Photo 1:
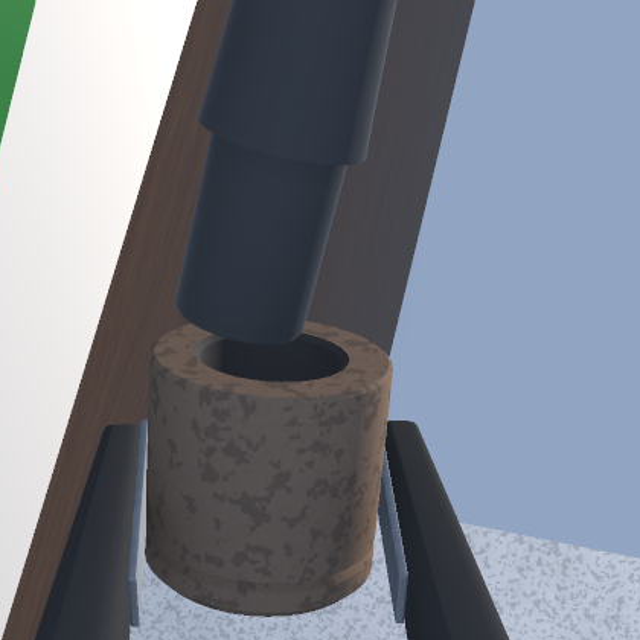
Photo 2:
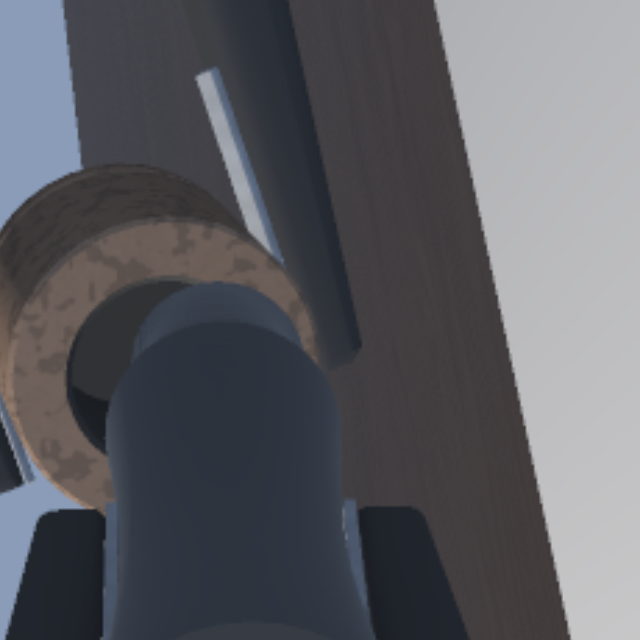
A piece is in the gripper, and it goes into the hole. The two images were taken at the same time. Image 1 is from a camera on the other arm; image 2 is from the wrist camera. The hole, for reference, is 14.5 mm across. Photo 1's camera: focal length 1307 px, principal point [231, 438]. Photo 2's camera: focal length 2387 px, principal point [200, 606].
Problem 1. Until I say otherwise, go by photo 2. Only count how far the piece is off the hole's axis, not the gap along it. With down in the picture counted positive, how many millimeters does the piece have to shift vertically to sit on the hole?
2 mm

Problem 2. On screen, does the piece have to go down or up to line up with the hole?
Down

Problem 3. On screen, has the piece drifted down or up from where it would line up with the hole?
Up

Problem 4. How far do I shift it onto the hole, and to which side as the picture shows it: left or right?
3 mm to the left

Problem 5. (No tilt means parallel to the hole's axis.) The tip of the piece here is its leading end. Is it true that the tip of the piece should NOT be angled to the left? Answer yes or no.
no

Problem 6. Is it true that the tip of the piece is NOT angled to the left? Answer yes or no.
yes

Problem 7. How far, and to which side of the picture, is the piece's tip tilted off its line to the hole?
10° to the right
